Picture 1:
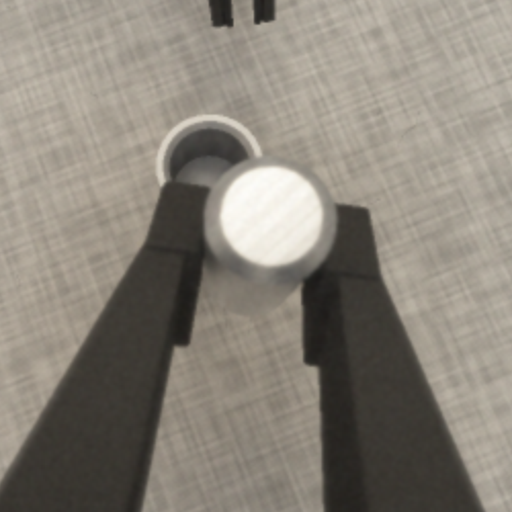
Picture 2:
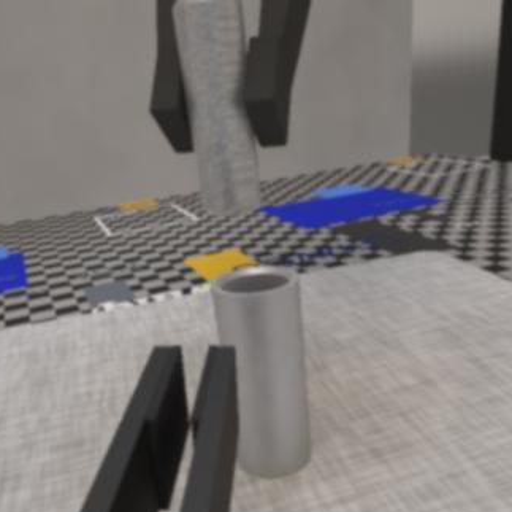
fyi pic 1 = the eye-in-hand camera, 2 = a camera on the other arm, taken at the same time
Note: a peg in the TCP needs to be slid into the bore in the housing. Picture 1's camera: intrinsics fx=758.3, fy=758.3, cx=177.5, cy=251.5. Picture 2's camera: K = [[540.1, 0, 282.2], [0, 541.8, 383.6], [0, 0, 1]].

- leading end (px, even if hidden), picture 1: (249, 273)
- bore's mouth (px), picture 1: (209, 165)
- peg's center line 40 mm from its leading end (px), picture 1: (266, 227)
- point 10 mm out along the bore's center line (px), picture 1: (209, 150)
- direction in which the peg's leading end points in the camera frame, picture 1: [0.04, 0.17, 0.98]
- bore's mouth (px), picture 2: (254, 279)
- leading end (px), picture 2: (233, 211)
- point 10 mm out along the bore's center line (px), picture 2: (249, 237)
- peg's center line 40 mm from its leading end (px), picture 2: (210, 31)
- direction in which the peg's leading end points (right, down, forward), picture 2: [0.08, 0.87, 0.49]
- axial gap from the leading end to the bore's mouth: 11 mm
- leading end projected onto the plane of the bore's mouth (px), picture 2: (238, 253)
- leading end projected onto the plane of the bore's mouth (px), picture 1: (245, 281)
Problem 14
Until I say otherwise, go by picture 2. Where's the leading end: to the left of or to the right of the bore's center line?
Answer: left
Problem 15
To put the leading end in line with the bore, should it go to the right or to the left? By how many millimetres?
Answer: right, 3 mm
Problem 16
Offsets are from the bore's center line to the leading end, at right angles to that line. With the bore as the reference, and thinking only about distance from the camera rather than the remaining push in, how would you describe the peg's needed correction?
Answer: Closer to the camera
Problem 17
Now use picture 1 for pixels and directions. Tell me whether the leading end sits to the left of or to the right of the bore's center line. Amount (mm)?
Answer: right, 7 mm
